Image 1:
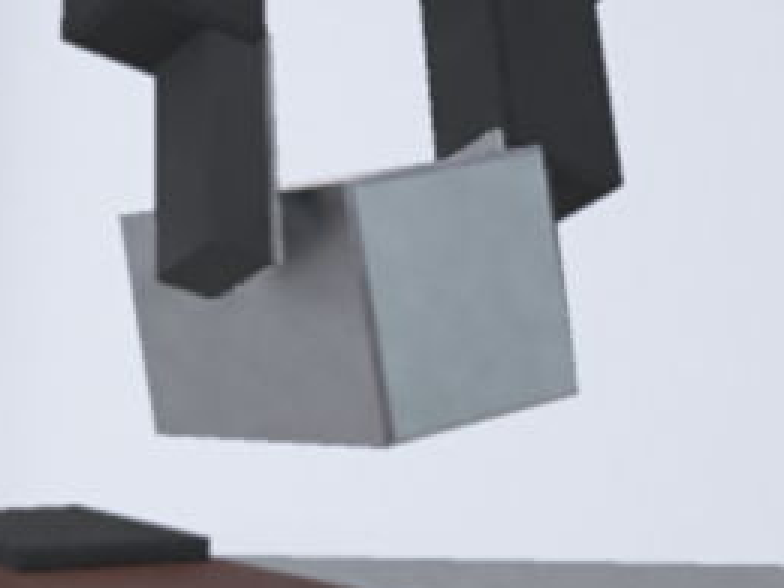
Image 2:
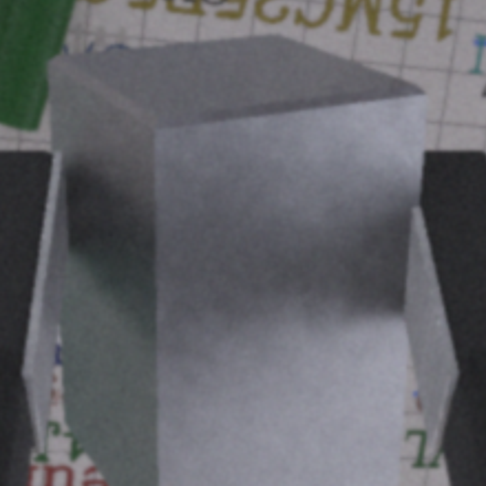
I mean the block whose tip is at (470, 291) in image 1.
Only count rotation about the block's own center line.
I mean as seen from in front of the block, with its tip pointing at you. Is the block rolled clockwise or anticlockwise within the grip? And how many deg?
25 degrees anticlockwise
